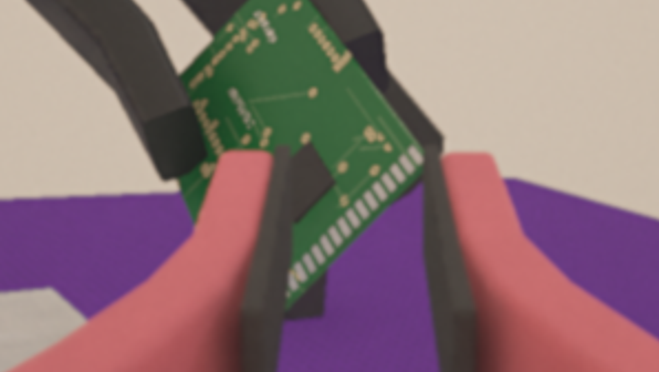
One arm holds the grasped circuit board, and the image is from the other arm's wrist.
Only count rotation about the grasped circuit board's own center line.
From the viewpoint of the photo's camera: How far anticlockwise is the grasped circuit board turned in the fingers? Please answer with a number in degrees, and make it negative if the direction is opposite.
32
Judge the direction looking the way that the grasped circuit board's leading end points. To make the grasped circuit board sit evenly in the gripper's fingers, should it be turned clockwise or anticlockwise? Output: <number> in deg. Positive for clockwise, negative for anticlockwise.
-32
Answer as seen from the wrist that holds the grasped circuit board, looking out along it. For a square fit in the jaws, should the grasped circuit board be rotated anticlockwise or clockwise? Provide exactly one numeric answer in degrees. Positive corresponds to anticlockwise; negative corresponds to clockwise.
32
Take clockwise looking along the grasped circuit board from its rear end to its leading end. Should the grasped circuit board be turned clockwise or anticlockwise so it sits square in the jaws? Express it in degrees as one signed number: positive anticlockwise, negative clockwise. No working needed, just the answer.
32
